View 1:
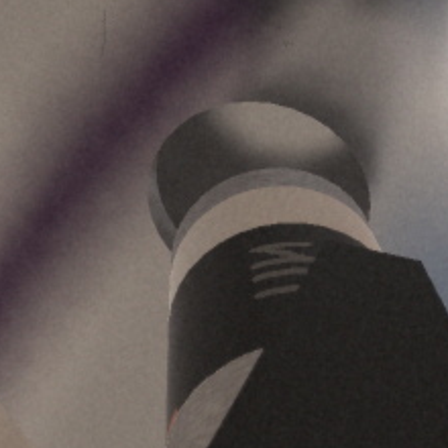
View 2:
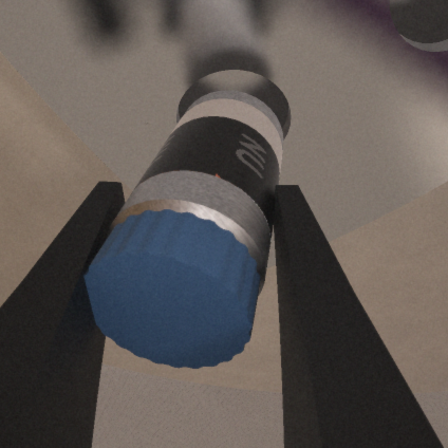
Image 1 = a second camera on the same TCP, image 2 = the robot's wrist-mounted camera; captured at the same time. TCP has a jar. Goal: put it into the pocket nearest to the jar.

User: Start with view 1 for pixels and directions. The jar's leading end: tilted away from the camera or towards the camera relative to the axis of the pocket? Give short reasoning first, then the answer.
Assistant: Leading end at (272, 257)
10 mm back along its center line: (278, 288)
If it were straight, that would be at (265, 295)
The difference has a component of 8.6 px towards the camera
At about 5.28 px/mm, that's 8.6 / 5.28 = 1.6 mm
Its back end leans asin(1.6 / 10) = 9° that way, so its leading end points away from the camera
Answer: Away
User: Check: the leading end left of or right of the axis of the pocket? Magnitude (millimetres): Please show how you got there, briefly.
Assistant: Leading end at (272, 257), pocket at (257, 205)
Gap along the axis ≈ 15.7 mm
Pushed straight in, it lands at (282, 207)
Its miss has a component of 25.4 px right
Scale that way ≈ 5.7 px/mm
Offset = 25.4 / 5.7 = 4.5 mm
Answer: Right, 4.5 mm
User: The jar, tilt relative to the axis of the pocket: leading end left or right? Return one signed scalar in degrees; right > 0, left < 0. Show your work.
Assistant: Leading end at (272, 257)
10 mm back along its center line: (278, 288)
If it were straight, that would be at (265, 295)
The difference has a component of 11.3 px right
At about 6.69 px/mm, that's 11.3 / 6.69 = 1.7 mm
Its back end leans asin(1.7 / 10) = 10° that way, so its leading end points left
Answer: -10
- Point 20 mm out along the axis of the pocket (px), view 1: (241, 271)
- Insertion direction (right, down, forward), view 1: [0.02, -0.46, 0.89]
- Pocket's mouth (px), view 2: (233, 121)
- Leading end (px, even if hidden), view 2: (231, 137)
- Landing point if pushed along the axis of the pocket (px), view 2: (231, 110)
